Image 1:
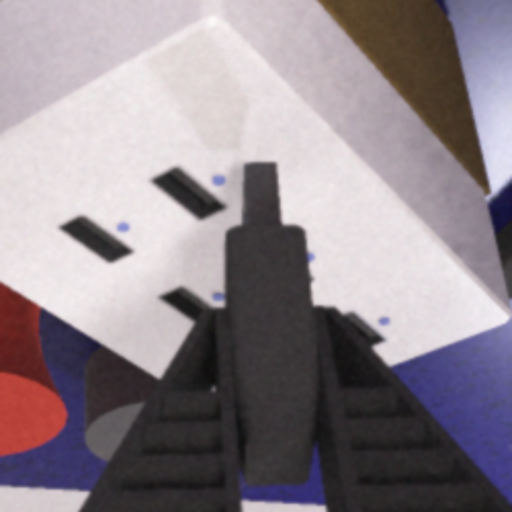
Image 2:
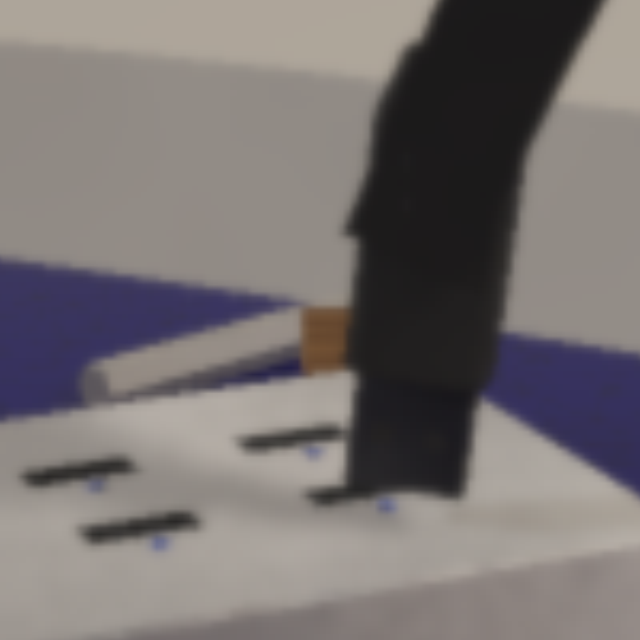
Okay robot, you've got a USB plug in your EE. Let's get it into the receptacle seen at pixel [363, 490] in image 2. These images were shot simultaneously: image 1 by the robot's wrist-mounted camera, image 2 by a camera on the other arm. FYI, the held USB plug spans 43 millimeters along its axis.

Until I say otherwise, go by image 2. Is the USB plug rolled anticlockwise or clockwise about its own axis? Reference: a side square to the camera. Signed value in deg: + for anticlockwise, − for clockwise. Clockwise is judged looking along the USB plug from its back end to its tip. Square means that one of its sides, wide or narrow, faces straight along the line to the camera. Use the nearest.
-6
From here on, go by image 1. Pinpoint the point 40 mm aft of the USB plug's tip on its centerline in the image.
(276, 437)
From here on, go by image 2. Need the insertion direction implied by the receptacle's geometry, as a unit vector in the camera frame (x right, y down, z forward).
[-0.05, 0.89, 0.45]
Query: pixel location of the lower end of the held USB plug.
(405, 485)
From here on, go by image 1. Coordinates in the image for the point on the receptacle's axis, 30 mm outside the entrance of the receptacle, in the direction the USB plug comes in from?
(201, 374)
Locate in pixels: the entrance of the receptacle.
(189, 193)
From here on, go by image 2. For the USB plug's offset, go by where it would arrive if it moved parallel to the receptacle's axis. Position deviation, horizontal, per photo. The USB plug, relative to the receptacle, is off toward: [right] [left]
Right
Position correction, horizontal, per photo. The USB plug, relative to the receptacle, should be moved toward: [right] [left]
Left
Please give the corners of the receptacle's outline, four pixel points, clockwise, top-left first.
(300, 491), (405, 475), (426, 489), (319, 507)
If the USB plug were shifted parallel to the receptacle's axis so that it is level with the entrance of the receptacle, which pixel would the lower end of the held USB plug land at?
(404, 528)
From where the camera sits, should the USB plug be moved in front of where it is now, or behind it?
behind
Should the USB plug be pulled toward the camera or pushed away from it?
pushed
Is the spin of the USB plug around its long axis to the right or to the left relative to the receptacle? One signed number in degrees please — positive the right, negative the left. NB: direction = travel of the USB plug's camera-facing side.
-36
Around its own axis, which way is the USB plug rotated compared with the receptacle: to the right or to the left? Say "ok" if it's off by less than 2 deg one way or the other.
left
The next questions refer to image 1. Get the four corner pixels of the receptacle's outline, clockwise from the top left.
(150, 179), (177, 166), (226, 207), (200, 219)
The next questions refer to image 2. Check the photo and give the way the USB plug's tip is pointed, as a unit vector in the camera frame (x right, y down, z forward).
[-0.14, 0.89, 0.42]
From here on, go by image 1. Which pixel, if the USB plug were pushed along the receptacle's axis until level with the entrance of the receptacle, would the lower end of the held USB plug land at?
(256, 165)
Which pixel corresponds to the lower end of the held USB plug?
(258, 191)
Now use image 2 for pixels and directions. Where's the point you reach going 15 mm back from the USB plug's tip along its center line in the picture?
(424, 340)
